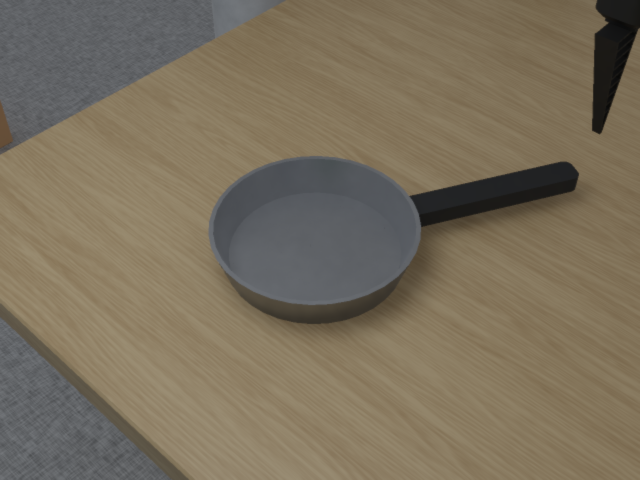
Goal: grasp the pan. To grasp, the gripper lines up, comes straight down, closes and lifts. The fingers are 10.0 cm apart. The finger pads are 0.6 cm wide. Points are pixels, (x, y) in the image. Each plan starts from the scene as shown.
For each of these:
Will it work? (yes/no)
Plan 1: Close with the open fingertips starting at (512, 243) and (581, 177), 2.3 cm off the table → no
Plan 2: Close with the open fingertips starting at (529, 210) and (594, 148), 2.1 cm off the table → no
